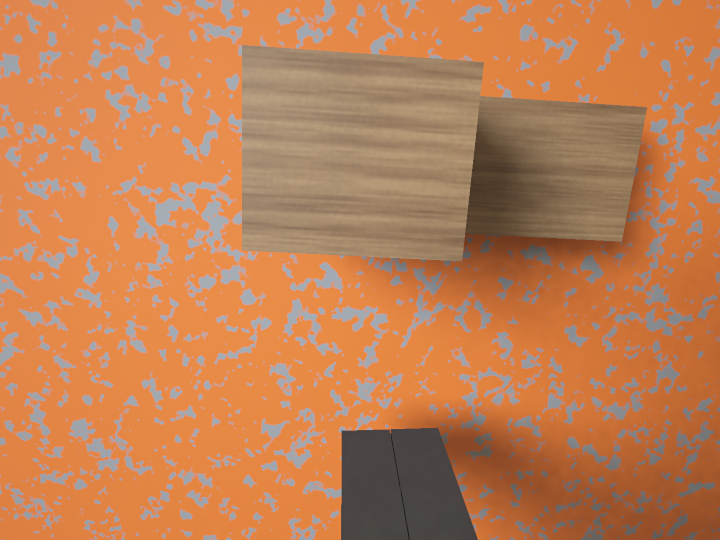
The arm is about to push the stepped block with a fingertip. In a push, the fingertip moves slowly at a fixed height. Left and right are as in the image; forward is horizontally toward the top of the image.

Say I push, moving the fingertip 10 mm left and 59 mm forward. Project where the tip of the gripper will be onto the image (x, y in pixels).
(345, 213)

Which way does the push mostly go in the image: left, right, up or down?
up

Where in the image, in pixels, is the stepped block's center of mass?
(413, 163)

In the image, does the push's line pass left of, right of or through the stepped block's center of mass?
Left of it

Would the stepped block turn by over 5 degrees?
Yes
